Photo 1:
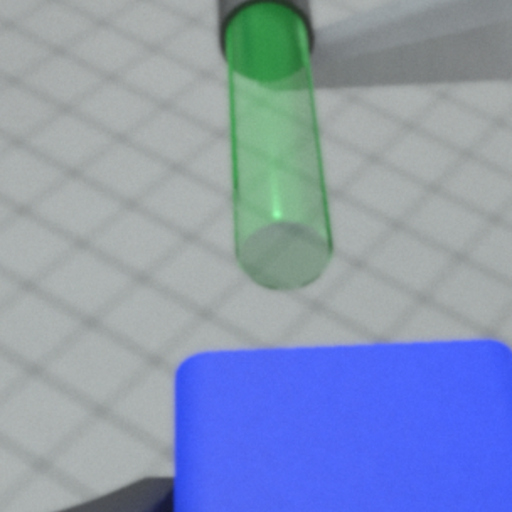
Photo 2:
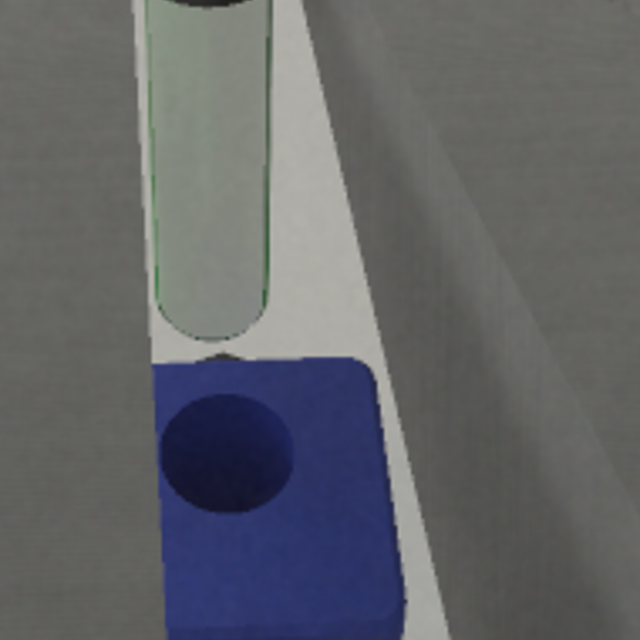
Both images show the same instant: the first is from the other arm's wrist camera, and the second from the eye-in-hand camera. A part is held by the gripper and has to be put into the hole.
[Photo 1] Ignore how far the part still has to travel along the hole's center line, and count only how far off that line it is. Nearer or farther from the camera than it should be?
nearer
